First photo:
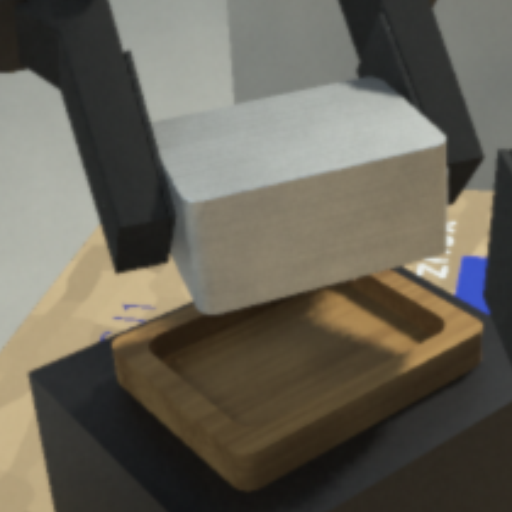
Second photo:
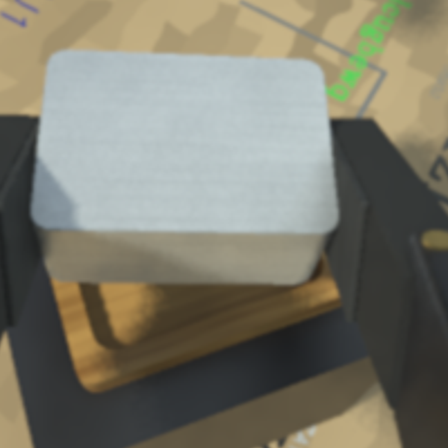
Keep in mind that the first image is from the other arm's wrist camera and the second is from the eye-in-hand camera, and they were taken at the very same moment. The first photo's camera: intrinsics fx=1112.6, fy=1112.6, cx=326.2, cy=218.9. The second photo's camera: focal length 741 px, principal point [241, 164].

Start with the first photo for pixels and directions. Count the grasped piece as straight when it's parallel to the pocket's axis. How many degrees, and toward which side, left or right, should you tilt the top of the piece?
2 degrees, right
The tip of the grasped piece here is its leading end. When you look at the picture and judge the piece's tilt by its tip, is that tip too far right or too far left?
The tip is too far right.
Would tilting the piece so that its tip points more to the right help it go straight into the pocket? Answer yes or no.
no
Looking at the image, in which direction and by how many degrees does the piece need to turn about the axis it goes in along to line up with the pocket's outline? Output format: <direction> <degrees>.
counterclockwise 19
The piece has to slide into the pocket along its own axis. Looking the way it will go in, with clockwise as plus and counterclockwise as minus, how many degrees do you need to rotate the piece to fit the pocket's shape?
-19°
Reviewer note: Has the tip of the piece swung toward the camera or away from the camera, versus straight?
The tip has swung 2° away from the camera.
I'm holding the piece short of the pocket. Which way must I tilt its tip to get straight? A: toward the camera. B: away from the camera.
A
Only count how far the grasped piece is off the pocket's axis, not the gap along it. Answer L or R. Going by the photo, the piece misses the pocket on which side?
R
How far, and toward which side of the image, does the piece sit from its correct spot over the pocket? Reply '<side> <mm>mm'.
right 1mm
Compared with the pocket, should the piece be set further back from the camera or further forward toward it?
Further forward
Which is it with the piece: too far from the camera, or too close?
Too far from the camera, 1 mm.
